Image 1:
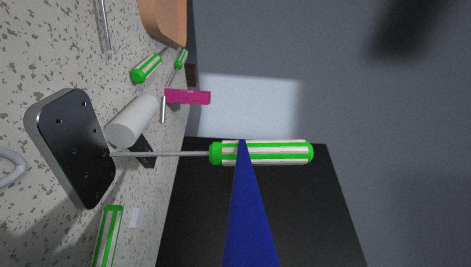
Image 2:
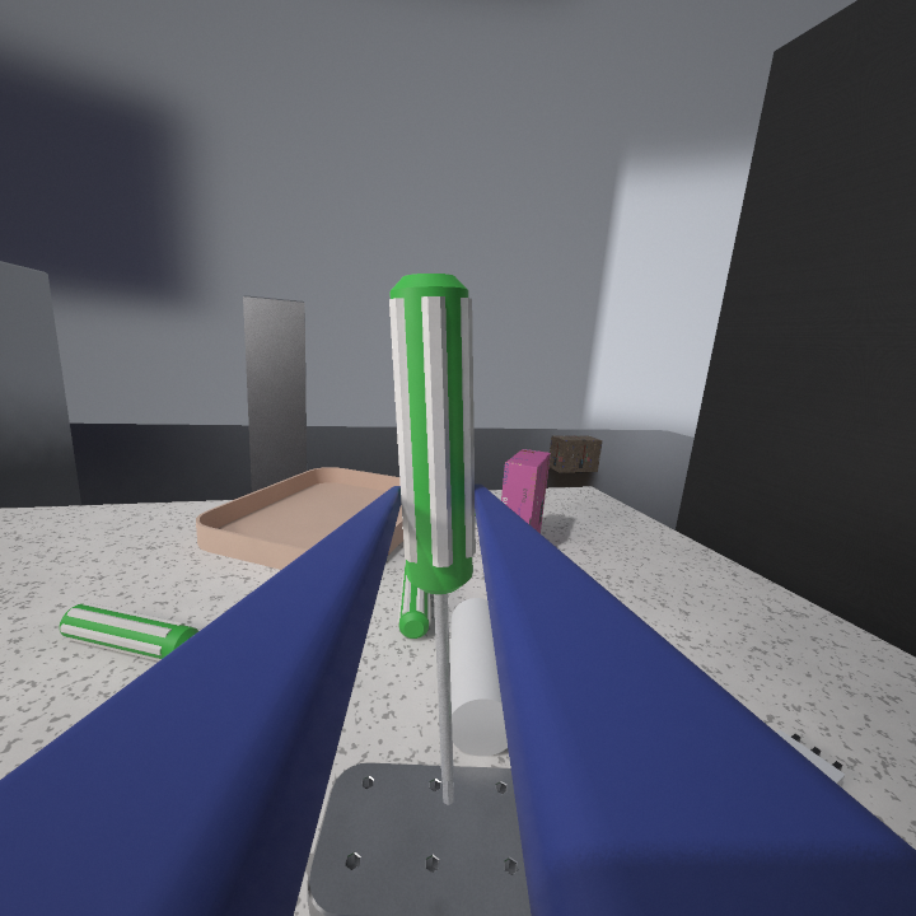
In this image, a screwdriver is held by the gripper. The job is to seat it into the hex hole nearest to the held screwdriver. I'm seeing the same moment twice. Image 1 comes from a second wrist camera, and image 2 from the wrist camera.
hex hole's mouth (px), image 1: (74,150)
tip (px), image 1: (110,154)
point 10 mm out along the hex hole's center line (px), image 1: (87,151)
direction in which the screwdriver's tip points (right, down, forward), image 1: [-1.00, 0.01, 0.01]
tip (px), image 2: (448,799)
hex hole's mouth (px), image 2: (432,863)
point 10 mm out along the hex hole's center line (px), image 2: (434,840)
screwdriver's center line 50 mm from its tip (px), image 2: (443,667)
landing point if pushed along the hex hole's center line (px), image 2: (443,858)
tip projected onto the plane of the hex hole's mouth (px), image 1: (77,153)

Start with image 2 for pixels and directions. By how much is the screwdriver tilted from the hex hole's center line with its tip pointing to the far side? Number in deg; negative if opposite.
1

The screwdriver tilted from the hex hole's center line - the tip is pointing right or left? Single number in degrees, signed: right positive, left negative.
5

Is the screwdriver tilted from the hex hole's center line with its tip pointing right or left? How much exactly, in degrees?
right, 5°

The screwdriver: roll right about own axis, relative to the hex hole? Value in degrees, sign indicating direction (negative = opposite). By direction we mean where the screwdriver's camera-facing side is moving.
0

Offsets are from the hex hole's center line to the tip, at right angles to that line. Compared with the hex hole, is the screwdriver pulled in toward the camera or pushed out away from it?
Pushed out

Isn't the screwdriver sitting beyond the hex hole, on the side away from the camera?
Yes

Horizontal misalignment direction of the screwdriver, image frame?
right

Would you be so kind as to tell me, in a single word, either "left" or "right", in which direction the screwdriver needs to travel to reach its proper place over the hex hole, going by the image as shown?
left

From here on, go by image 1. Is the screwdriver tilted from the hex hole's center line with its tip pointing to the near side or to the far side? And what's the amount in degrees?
far side, 4°

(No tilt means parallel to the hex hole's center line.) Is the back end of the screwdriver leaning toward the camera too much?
Yes
